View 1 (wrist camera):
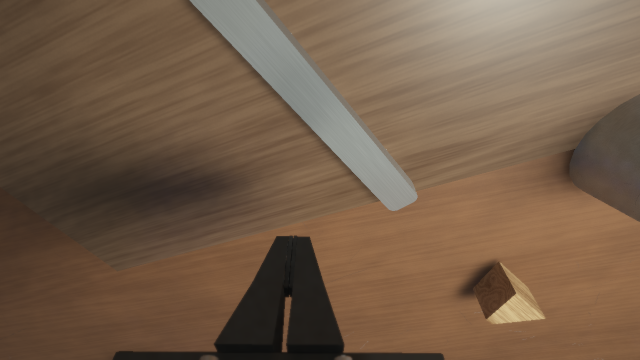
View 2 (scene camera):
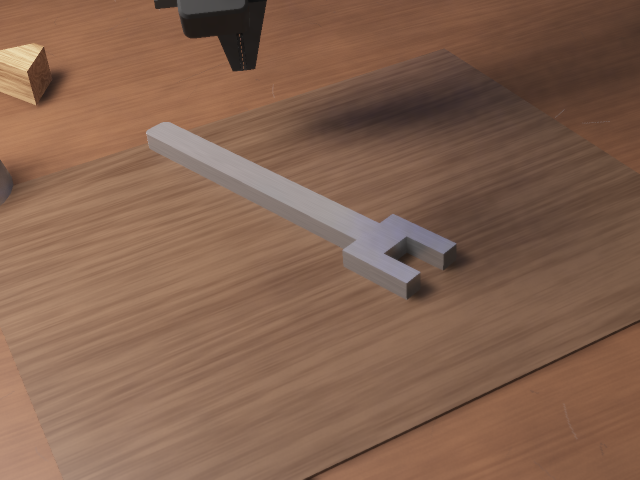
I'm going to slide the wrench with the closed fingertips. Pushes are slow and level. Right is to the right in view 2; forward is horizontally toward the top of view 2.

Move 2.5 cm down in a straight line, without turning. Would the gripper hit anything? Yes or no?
No
